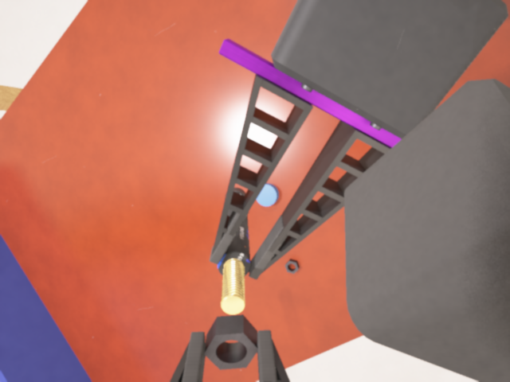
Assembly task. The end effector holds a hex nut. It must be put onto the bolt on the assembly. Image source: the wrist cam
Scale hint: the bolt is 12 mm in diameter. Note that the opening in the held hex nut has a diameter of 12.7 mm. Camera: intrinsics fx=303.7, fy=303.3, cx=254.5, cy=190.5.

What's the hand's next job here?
It's lined up and straight, so guide it straight on.
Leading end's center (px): [231, 332]
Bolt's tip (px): [233, 305]
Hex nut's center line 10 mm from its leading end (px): [231, 351]
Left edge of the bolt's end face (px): [221, 305]
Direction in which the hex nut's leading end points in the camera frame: [-0.05, -0.37, 0.93]
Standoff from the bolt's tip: 16 mm
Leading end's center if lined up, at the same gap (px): [232, 332]
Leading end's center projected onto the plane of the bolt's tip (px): [232, 305]
